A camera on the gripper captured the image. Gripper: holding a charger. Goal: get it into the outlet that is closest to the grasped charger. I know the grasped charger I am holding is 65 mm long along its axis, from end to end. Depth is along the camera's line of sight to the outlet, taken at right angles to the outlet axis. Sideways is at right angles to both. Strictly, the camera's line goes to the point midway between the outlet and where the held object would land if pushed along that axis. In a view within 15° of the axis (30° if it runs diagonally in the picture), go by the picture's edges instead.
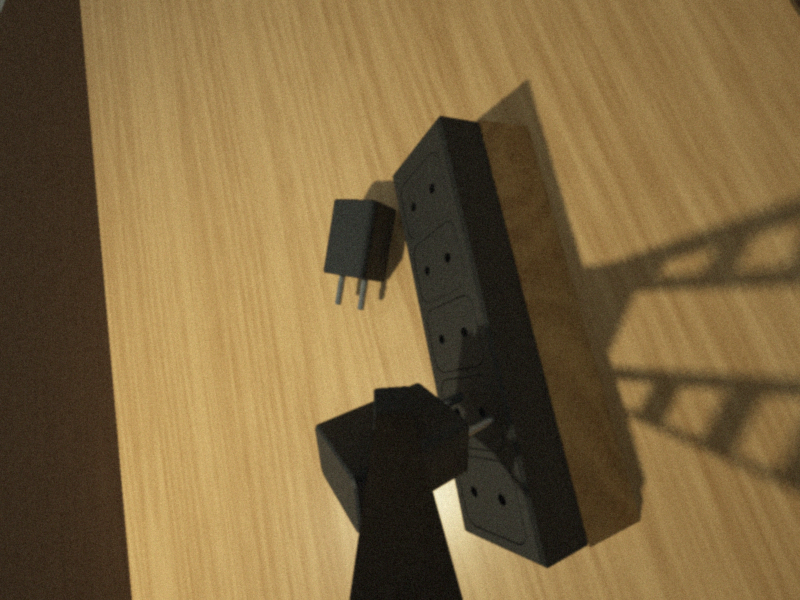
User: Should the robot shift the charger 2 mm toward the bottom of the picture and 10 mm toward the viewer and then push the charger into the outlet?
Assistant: No. That move goes the wrong way. Swing the charger's tail end 9° toward the top of the picture, pivoting on its tip. Twist it 33° anticlockwise, as seen from its tail end. Shift the charger 2 mm toward the bottom of the picture and 10 mm away from the viewer. Then slide it straight in.
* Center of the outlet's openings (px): (469, 412)
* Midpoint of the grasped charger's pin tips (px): (476, 406)
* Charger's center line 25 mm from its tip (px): (429, 430)
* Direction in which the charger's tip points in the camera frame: [0.84, -0.24, 0.49]
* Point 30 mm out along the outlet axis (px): (411, 428)
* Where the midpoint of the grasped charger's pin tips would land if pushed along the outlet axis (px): (480, 405)
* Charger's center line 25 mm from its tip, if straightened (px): (426, 420)
